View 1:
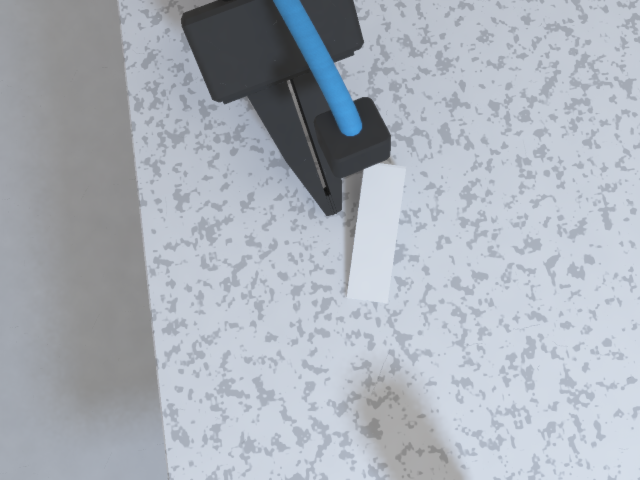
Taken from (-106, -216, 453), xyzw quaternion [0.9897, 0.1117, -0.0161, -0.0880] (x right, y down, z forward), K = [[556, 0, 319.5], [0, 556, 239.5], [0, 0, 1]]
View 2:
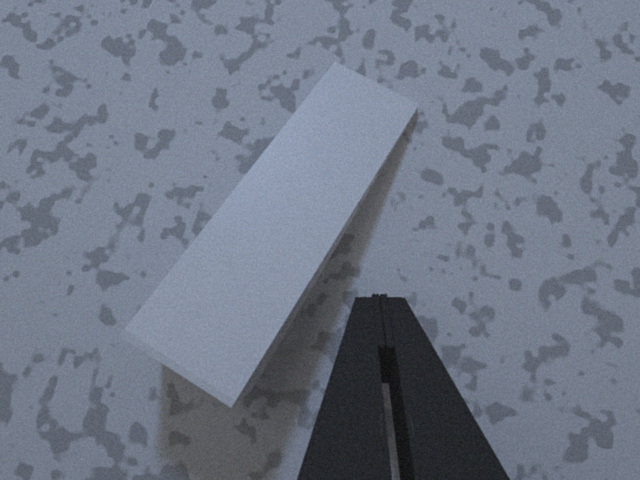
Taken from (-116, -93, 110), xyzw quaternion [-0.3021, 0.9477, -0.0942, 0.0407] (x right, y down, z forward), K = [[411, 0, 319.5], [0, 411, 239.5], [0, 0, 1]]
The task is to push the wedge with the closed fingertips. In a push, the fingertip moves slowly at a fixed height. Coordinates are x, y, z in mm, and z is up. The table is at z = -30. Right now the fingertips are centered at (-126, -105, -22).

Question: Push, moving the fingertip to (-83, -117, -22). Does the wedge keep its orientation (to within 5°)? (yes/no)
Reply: no

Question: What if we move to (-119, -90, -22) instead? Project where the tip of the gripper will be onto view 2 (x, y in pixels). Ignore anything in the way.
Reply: (329, 339)

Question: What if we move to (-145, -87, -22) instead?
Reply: (394, 399)
